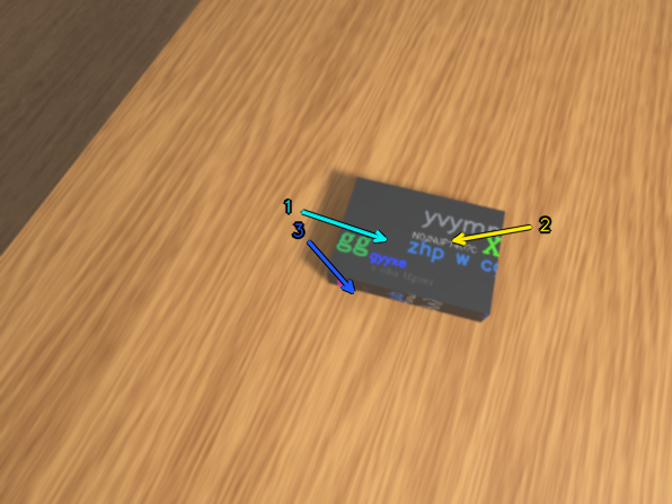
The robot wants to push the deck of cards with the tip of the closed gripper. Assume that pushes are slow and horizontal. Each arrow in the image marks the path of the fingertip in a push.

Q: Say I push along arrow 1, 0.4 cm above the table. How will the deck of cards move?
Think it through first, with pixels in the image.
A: The push goes from (303, 212) to (384, 239).
In the image, it goes mostly right.
The center of mass is at (416, 247).
The push's line passes through the center of mass.
Pushing right, through the center of mass, slides it with almost no turn.
Answer: It slides along with almost no turn.
